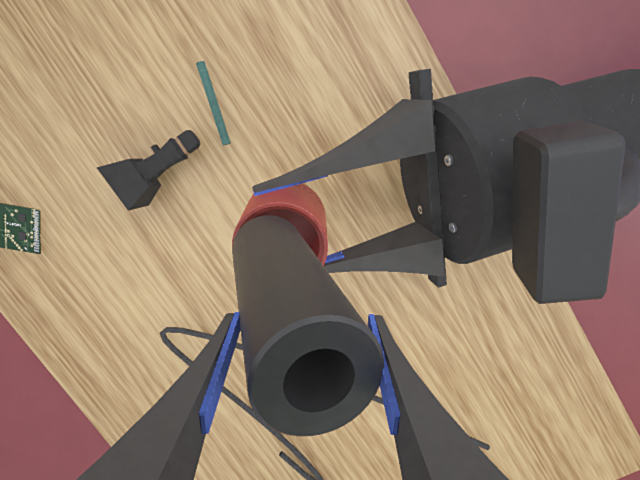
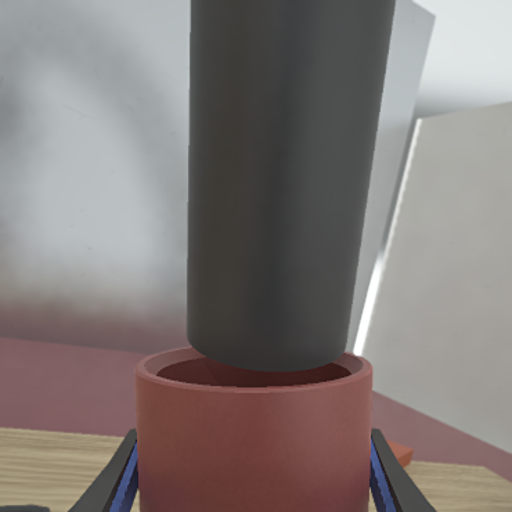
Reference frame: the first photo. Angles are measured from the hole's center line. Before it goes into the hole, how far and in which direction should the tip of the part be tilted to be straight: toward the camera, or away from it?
10.2° toward the camera
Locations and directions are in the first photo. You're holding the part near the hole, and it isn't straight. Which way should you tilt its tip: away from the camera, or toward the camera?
toward
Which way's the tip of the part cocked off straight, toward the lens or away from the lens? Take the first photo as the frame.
Away
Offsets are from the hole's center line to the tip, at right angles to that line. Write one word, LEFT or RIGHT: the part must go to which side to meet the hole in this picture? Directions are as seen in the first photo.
RIGHT
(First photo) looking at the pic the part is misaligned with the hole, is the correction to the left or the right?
to the right
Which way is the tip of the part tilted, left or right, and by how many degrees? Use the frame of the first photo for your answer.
Left, 11.6 degrees
